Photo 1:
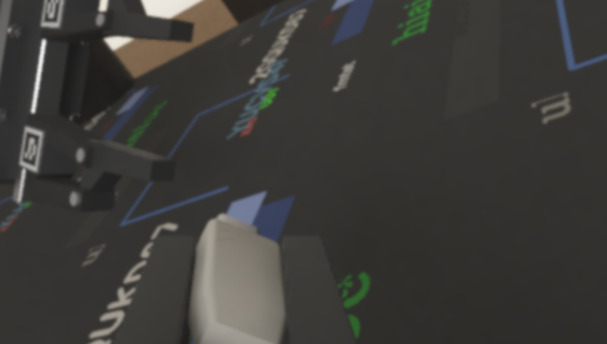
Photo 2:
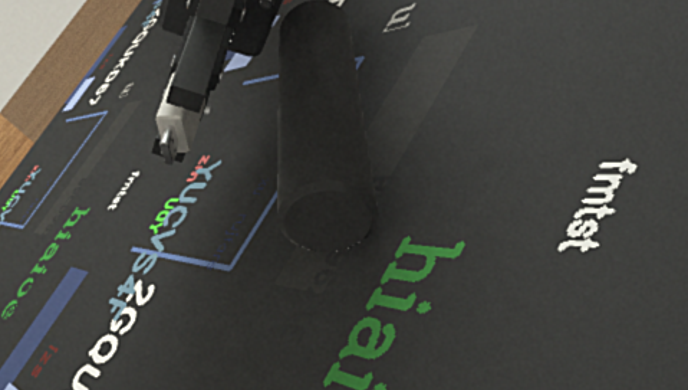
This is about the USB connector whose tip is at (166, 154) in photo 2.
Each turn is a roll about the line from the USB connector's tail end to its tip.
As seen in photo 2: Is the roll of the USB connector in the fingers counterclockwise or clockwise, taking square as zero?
counterclockwise

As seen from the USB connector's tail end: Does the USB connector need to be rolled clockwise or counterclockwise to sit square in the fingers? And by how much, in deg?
24° counterclockwise
